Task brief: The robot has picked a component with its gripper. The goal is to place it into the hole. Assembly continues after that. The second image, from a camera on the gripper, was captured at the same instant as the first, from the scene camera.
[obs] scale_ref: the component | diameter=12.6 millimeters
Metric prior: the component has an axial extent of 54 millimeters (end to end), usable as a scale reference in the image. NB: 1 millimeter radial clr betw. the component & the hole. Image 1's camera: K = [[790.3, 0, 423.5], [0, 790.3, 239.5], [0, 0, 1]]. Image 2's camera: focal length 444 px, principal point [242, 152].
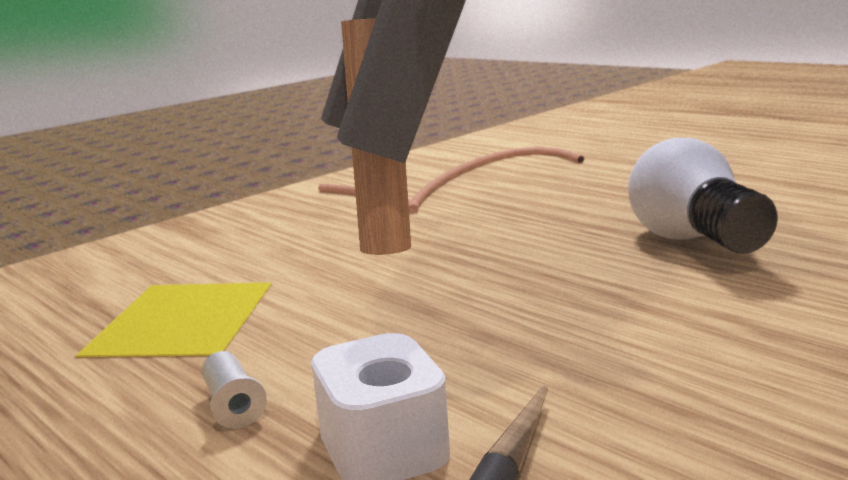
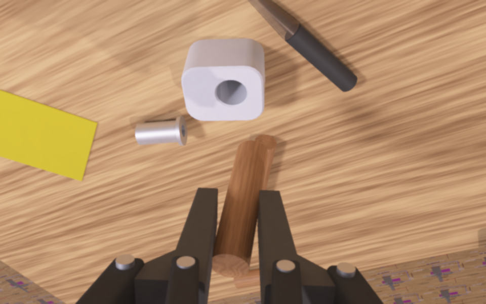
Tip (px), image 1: [385, 248]
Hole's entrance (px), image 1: [384, 371]
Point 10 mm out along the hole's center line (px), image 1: [381, 338]
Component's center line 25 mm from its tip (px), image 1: [378, 146]
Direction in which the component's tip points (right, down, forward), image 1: [0.06, 0.97, 0.23]
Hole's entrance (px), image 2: [231, 93]
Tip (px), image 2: [252, 152]
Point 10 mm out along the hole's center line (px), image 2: [230, 106]
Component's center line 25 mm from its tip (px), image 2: [243, 198]
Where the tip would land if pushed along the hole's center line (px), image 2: [255, 93]
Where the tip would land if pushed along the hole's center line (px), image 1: [398, 390]
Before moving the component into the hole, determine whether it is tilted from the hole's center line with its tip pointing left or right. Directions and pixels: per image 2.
Right
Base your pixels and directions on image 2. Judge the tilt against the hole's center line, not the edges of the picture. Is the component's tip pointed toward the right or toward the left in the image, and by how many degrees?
Toward the right, 6°
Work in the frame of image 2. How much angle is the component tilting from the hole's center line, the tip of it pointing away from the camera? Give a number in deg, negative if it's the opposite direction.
2
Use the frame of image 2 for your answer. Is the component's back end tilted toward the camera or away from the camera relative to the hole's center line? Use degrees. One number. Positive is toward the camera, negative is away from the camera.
2
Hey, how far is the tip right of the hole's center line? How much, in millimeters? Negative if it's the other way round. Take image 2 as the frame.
11.2
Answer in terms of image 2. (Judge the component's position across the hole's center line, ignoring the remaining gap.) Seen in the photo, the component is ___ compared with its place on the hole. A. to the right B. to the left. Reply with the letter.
A
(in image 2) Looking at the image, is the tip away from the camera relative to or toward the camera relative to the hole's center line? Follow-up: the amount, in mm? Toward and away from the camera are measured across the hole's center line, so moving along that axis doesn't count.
1.4 mm toward
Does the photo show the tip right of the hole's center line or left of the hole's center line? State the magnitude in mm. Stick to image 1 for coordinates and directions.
3.2 mm right
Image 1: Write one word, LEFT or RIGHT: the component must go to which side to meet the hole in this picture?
LEFT
